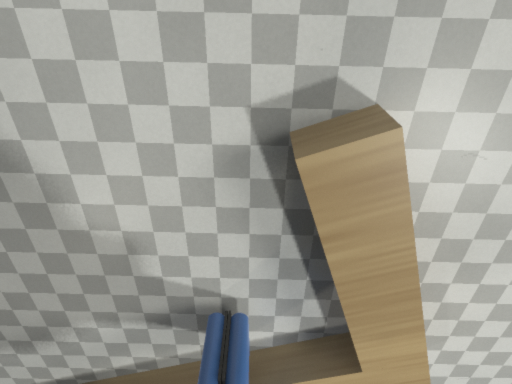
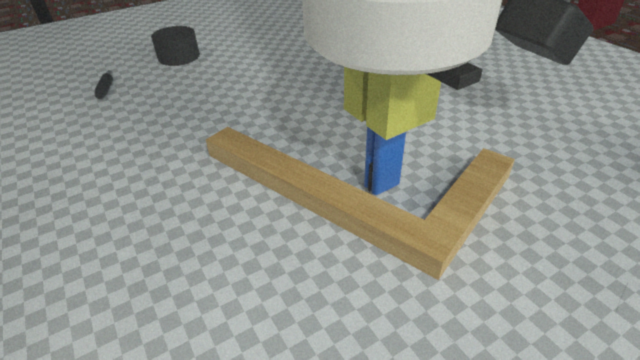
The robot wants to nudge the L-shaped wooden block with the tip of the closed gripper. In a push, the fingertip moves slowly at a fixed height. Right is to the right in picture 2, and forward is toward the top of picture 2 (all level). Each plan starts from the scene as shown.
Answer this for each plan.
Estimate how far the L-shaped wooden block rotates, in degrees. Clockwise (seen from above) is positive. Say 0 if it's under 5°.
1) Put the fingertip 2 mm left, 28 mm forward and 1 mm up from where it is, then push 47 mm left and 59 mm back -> -20
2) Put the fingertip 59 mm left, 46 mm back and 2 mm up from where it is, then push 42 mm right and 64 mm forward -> 30
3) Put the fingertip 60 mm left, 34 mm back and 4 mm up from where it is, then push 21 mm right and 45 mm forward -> 21
